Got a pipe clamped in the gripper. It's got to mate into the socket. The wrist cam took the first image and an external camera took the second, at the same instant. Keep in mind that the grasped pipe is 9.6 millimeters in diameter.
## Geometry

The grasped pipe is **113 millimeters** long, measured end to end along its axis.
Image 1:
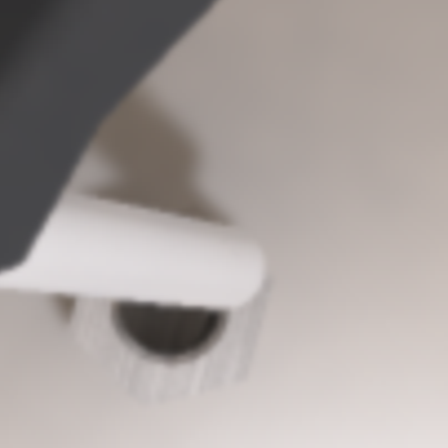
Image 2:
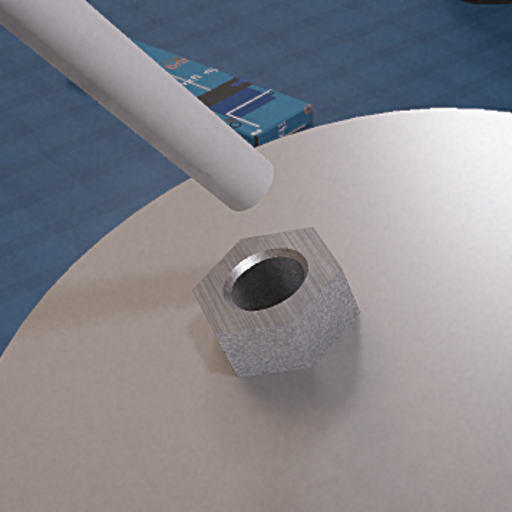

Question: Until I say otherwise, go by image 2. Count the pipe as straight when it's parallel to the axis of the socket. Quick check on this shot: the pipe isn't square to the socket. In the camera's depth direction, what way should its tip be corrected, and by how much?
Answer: Toward the camera, 6°
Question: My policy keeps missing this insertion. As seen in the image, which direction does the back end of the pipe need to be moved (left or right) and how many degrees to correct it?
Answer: Right, 21 degrees
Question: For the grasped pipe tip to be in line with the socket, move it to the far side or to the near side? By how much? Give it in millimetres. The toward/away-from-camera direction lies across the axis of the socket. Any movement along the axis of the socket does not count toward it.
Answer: Near side, 6.1 mm
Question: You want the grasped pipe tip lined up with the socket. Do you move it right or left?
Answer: Left
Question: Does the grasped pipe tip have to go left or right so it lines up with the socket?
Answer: Left
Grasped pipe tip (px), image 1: (223, 267)
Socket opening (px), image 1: (169, 306)
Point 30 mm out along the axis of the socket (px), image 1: (178, 305)
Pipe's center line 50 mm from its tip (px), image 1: (52, 241)
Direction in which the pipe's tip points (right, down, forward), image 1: [0.54, 0.08, 0.84]
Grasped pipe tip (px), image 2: (249, 184)
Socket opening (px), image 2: (265, 278)
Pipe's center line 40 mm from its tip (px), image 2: (65, 30)
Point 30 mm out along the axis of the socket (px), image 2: (193, 128)
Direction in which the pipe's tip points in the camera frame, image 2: [0.59, 0.44, 0.68]
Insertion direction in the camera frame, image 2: [0.32, 0.69, 0.65]
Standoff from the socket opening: 13.3 mm
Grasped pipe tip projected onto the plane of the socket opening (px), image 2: (278, 247)
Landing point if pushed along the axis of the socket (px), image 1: (217, 270)
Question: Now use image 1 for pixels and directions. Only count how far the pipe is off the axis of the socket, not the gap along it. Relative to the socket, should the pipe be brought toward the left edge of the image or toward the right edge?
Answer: It should be brought toward the left edge.
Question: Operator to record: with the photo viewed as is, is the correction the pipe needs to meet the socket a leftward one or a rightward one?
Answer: Leftward
